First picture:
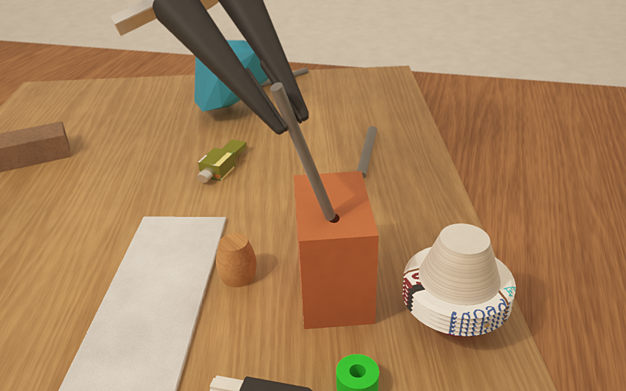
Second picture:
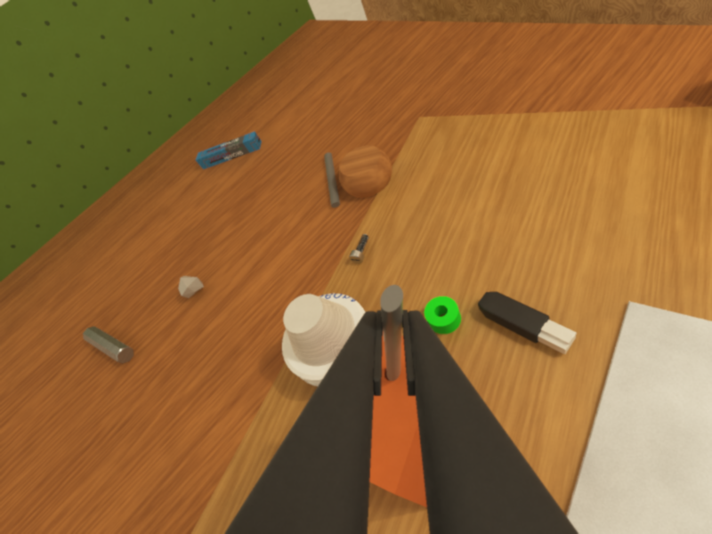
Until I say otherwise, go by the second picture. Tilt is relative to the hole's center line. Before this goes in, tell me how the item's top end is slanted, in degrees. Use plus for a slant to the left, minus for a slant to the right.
-15.8°
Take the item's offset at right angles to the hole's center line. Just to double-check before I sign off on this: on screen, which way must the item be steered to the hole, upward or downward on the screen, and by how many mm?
Upward, 1 mm
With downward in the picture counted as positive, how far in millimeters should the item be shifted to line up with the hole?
-1 mm
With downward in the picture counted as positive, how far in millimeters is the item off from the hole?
+1 mm
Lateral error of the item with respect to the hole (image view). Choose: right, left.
Right
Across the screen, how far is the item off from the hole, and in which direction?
1 mm to the right
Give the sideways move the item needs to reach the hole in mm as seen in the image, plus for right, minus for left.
-1 mm
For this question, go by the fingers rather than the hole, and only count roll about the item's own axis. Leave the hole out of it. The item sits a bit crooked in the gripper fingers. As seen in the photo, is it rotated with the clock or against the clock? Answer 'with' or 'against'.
with
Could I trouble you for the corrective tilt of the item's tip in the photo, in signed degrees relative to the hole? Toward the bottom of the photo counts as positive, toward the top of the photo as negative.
+7.0°
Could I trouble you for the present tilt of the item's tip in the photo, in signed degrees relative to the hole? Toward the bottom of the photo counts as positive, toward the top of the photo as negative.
-7.0°
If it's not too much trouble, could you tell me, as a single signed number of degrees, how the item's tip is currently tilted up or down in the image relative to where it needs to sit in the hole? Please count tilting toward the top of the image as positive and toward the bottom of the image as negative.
+7.0°
